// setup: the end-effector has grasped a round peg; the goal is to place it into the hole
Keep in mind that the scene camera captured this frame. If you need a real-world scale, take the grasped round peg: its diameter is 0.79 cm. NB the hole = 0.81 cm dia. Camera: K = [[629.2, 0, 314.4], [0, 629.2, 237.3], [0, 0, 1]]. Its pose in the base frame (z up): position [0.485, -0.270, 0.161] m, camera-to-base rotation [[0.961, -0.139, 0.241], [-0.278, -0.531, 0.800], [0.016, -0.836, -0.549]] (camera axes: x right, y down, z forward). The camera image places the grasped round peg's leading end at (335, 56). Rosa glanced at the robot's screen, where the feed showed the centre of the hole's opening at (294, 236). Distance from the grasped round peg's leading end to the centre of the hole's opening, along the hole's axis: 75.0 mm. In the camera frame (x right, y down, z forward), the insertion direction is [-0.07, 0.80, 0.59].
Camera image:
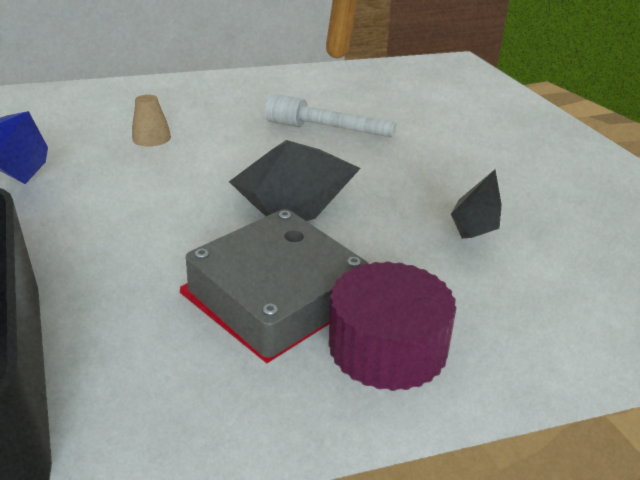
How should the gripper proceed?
Tilt the round peg's back end 3.8° left and 10.8° away from the camera, pivoting on its tip. Shift the round peg 1.1 cm left and 0.5 cm toward the camera. Then push it straight in.

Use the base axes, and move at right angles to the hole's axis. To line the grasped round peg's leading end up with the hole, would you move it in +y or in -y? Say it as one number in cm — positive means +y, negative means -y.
-0.1

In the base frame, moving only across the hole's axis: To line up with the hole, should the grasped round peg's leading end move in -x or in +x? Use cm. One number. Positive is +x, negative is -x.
-1.1

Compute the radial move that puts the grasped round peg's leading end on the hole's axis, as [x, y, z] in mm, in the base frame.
[-11.5, -1.2, 0.3]

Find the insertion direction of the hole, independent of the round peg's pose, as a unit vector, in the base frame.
[-0.03, 0.07, -1.00]

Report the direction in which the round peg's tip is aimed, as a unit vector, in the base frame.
[-0.04, 0.26, -0.96]
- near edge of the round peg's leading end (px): (335, 59)
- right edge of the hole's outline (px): (303, 237)
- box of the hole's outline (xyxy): [284, 230, 303, 242]
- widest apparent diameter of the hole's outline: 20 px
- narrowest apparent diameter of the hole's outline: 12 px
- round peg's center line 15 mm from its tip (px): (342, 16)
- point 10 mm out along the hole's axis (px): (295, 216)
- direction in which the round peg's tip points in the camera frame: [-0.13, 0.67, 0.73]
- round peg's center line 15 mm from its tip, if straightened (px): (339, 12)
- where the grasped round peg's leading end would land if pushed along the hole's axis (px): (319, 231)
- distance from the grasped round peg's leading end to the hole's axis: 1.2 cm
